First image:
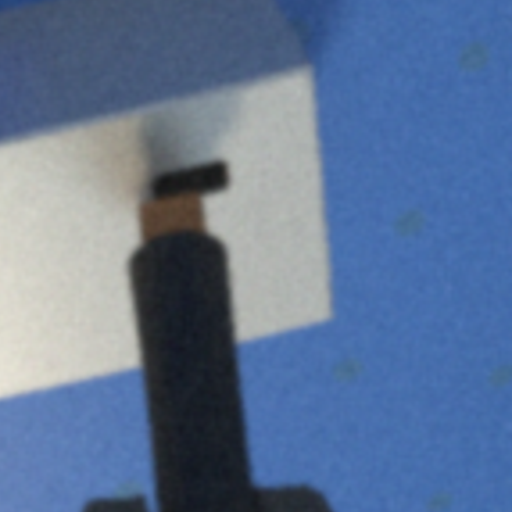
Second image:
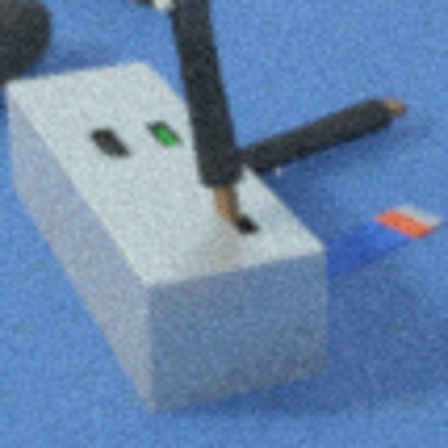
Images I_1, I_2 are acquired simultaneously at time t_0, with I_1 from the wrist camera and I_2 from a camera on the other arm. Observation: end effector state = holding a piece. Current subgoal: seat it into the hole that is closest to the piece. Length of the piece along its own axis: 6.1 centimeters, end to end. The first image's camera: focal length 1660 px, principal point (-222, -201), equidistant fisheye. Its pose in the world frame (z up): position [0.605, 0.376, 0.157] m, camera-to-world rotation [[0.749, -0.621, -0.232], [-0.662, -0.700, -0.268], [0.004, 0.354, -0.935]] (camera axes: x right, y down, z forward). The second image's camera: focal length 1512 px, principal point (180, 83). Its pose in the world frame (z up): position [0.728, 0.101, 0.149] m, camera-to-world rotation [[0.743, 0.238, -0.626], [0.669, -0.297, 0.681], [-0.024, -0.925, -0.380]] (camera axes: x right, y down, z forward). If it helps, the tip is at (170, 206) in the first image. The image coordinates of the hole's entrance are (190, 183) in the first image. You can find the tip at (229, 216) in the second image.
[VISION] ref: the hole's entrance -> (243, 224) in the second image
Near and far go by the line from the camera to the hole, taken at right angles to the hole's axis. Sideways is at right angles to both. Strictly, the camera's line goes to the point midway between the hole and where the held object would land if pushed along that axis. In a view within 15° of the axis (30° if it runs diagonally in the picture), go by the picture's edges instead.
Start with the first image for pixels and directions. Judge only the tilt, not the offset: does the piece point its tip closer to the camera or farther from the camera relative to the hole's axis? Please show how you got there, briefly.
Tip at (170, 206)
30 mm back along its center line: (199, 446)
If it were straight, that would be at (242, 407)
The difference has a component of 25.8 px farther from the camera
At about 8.2 px/mm, that's 25.8 / 8.2 = 3.1 mm
Its tail end leans asin(3.1 / 30) = 6° that way, so its tip points closer to the camera
Answer: Closer
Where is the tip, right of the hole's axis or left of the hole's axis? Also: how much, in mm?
Left, 2.6 mm
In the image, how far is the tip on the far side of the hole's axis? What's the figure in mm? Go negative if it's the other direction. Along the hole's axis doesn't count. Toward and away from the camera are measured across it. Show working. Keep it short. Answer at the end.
The first image: tip at (170, 206), hole at (190, 183)
The second image: tip at (229, 216), hole at (243, 224)
Let g be the gap along the axis, d the offset away from the first image's camera, and s the offset to the right in the first image
s ≈ -2.6 mm
In the first image it looks 1.4 mm out along the axis: 0.6 g + 0.8 d + 0.01 s = 1.4
In the second image it looks 1.3 mm out along the axis: 0.89 g - 0.25 d - 0.39 s = 1.3
Solving: g = 0.7 mm, d = 1.3 mm
Answer: 1.3
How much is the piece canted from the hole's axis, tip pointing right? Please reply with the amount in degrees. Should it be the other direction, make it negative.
9
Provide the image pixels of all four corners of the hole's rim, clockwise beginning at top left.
(152, 178), (225, 160), (228, 187), (156, 205)
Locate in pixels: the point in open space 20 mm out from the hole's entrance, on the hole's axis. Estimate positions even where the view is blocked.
(238, 308)
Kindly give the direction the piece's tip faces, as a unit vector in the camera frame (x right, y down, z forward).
[0.09, -0.49, 0.86]
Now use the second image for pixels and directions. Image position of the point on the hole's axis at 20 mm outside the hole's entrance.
(242, 120)
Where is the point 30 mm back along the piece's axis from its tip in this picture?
(197, 56)
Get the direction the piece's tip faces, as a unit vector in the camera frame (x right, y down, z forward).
[0.19, 0.93, 0.30]
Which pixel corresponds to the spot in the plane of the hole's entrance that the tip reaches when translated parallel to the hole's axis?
(229, 220)
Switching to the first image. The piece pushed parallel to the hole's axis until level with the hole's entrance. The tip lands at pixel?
(169, 202)
